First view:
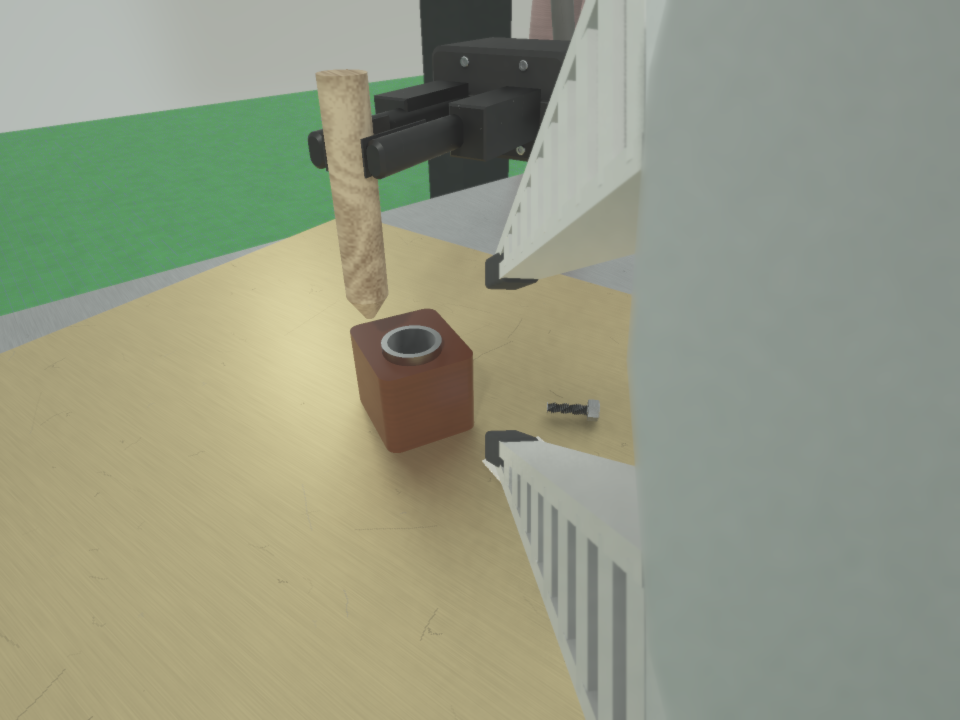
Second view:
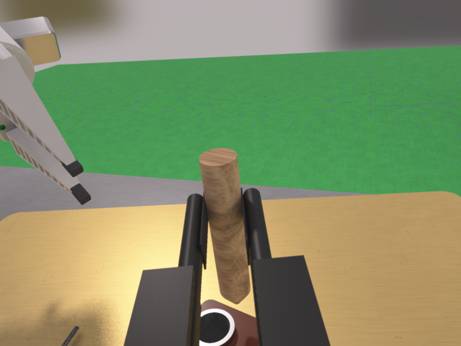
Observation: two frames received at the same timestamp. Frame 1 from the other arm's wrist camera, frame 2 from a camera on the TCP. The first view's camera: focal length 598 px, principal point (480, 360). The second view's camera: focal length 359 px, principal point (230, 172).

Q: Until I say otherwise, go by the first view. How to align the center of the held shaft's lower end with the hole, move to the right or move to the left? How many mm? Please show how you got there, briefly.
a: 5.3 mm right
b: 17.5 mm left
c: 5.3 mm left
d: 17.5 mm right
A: Bottom at (370, 316), hole at (411, 340)
Gap along the axis ≈ 11.7 mm
Pushed straight in, it lands at (372, 338)
Its miss has a component of 38.3 px to the left
Scale that way ≈ 2.19 px/mm
Offset = 38.3 / 2.19 = 17.5 mm
Answer: d
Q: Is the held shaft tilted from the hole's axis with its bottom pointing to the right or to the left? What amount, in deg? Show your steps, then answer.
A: Bottom at (370, 316)
50 mm back along its center line: (357, 208)
If it were straight, that would be at (356, 209)
The difference has a component of 0.9 px to the right
At about 2.5 px/mm, that's 0.9 / 2.5 = 0.4 mm
Its rear end leans asin(0.4 / 50) = 0° that way
Answer: 0 degrees
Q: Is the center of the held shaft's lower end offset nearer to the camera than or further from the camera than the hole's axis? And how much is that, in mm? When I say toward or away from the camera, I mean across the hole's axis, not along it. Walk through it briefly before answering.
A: The first view: bottom at (370, 316), hole at (411, 340)
The second view: bottom at (236, 301), hole at (212, 327)
Let g be the gap along the axis, d the offset away from the first view's camera, and s the offset to the right in the first view
s ≈ -17.5 mm
In the first view it looks 12.3 mm out along the axis: 0.85 g + 0.53 d + 0.02 s = 12.3
In the second view it looks 10.7 mm out along the axis: 0.64 g - 0.67 d - 0.38 s = 10.7
Solving: g = 11.7 mm, d = 5.1 mm
Answer: Further, 5.1 mm
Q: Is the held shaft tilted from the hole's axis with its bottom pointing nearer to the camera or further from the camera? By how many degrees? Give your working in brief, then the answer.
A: If it were straight, the held shaft would be seen about 61° from end-on
It's seen about 62° from end-on
Its rear end leans 62 - 61 = 1° further from the camera, so its bottom points nearer to the camera
Answer: Nearer, 1 degree
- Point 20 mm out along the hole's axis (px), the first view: (408, 302)
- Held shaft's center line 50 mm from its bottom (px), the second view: (228, 238)
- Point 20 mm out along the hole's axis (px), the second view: (207, 304)
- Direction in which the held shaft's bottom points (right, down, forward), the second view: [0.10, 0.87, 0.49]
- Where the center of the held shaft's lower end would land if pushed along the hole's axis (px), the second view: (238, 314)
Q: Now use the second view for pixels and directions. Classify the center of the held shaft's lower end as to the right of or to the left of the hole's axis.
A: Right
